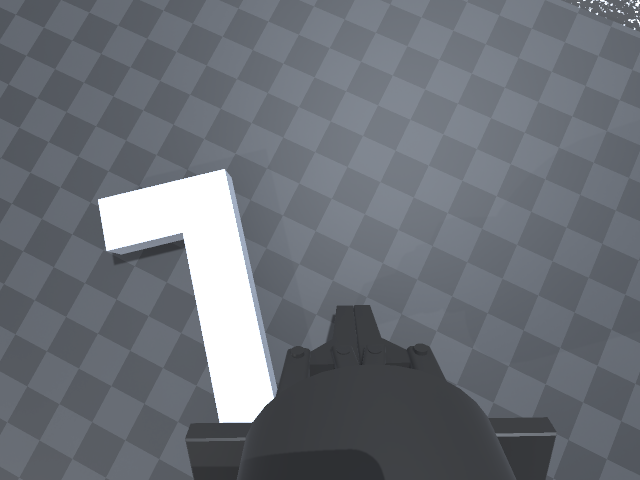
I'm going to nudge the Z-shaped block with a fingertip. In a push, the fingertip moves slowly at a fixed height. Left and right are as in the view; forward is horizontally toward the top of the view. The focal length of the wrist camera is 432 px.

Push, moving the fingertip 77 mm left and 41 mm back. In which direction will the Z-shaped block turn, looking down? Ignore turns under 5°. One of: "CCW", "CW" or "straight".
CW

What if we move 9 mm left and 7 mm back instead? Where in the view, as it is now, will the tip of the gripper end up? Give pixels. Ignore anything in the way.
(330, 337)

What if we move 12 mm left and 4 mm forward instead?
(324, 309)

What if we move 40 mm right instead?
(453, 319)

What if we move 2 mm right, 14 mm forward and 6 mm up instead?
(358, 284)
